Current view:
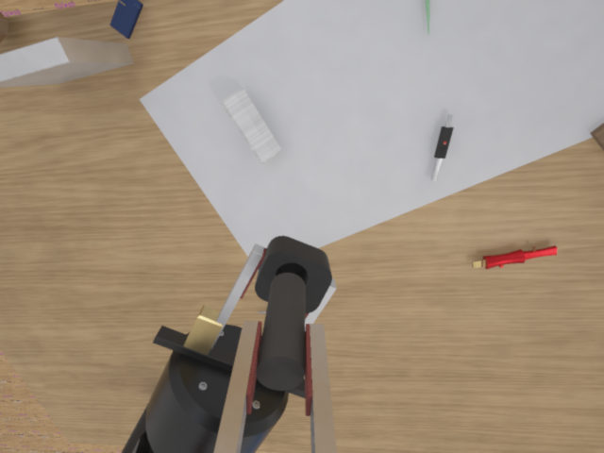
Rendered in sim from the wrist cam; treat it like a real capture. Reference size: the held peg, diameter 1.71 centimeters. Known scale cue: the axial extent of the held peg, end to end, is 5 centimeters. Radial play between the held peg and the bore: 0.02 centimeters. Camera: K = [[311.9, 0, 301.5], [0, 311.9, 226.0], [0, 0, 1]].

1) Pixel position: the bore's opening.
x=291, y=277

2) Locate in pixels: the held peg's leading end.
x=288, y=287

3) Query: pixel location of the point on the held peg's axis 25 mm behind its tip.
x=284, y=322

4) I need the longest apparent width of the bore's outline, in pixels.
33

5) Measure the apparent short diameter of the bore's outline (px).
29

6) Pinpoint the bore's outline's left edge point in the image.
x=274, y=277

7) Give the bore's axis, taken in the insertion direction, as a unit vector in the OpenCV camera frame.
[-0.02, -0.36, 0.93]

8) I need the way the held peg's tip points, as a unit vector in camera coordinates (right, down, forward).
[0.01, -0.43, 0.90]

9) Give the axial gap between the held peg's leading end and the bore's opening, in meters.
0.009

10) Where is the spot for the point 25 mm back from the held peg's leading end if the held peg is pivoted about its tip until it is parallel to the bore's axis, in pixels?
x=287, y=319

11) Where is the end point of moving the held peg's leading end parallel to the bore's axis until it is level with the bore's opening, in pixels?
x=288, y=278

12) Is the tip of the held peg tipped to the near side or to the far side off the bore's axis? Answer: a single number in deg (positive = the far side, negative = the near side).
-4.4

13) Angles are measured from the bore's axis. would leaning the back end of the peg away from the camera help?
no

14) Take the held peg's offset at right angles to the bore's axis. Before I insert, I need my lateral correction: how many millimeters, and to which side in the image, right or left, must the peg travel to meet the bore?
2 mm, right

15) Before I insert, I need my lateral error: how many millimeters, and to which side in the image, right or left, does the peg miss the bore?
2 mm, left

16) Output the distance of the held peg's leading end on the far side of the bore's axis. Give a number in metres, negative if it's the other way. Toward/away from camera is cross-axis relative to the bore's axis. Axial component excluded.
0.000

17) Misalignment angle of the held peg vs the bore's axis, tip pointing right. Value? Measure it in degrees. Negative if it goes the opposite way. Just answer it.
2.0

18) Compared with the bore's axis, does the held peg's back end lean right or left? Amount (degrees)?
2.0° left
